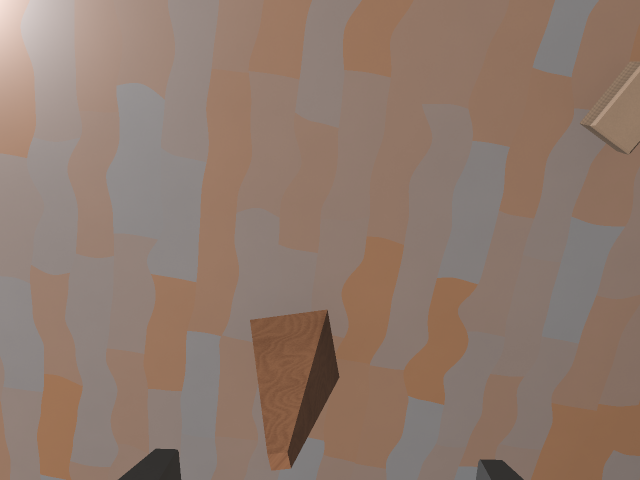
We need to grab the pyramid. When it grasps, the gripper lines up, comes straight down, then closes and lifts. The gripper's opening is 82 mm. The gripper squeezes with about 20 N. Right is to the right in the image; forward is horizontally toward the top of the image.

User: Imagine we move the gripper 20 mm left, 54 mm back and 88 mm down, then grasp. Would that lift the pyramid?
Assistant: Yes

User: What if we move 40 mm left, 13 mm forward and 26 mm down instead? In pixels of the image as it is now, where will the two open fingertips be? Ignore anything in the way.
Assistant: [78, 377] and [332, 384]

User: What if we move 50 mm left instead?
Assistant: [6, 468] and [296, 478]

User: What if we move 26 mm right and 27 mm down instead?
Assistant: [283, 412] and [536, 419]
